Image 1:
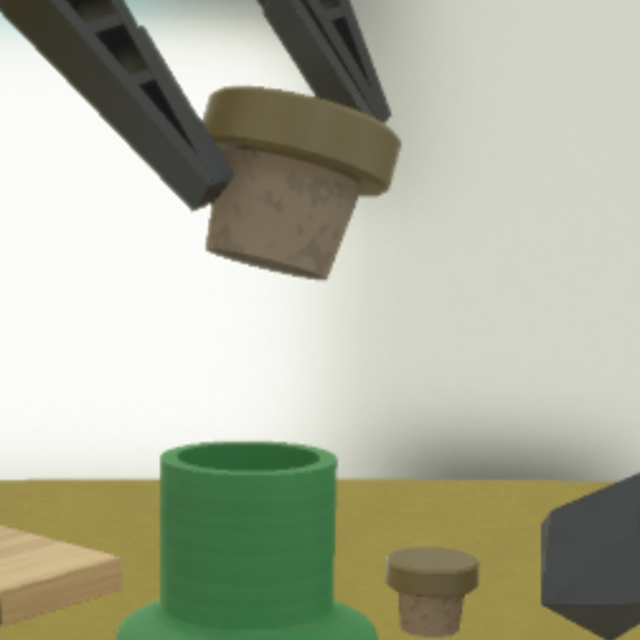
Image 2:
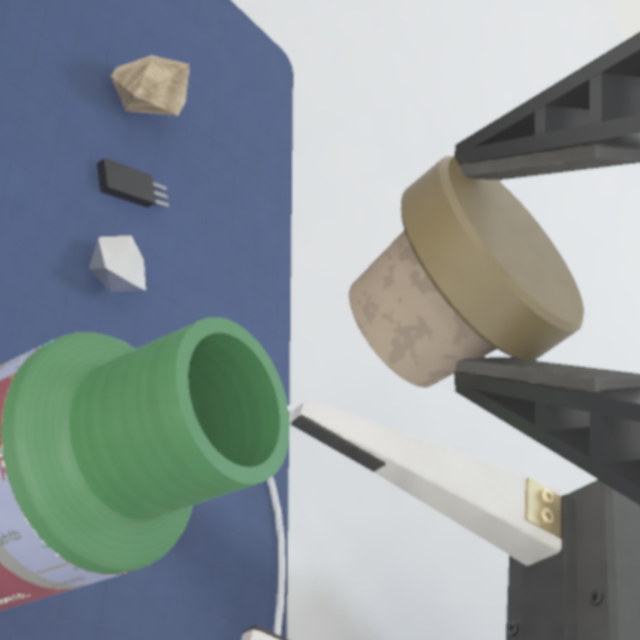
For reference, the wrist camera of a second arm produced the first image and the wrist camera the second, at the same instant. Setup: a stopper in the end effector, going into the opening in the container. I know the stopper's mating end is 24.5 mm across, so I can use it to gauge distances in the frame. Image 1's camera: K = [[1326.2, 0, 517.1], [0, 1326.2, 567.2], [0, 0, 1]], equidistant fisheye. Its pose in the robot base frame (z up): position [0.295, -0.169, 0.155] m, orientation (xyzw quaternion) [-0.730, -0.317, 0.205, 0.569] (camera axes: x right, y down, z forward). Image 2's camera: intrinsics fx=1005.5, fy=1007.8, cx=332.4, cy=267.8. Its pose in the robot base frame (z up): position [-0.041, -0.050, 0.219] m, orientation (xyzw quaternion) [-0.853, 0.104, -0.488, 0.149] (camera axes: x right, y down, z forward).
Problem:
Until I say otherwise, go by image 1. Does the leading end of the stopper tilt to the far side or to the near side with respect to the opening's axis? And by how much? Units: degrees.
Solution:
near side, 8°
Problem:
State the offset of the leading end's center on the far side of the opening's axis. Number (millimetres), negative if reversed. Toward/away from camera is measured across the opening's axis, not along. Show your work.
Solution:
Image 1: leading end at [265, 264], opening at [248, 456]
Image 2: leading end at [394, 332], opening at [236, 398]
Let g be the gap along the axis, d the offset away from image 1's camera, and s the offset to the right in image 1
s ≈ 2.1 mm
In image 1 it looks 32.7 mm out along the axis: 0.98 g + 0.19 d = 32.7
In image 2 it looks -0.7 mm across the axis (down is positive): -0.63 d - 0.77 s = -0.7
Solving: g = 33.6 mm, d = -1.5 mm
Answer: -1.5
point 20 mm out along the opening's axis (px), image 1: [251, 342]
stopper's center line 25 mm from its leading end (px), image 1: [303, 125]
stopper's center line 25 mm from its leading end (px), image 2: [509, 243]
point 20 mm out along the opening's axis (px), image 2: [324, 364]
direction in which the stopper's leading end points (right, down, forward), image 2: [-0.70, 0.58, 0.42]
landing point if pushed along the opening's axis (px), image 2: [242, 392]
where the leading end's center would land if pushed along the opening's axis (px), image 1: [260, 458]
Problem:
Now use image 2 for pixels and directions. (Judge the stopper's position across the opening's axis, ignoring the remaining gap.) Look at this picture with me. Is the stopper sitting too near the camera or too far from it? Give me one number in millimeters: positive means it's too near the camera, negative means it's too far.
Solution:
-2.4 mm
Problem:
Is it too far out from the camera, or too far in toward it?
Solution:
Too far out from the camera, 2.4 mm.
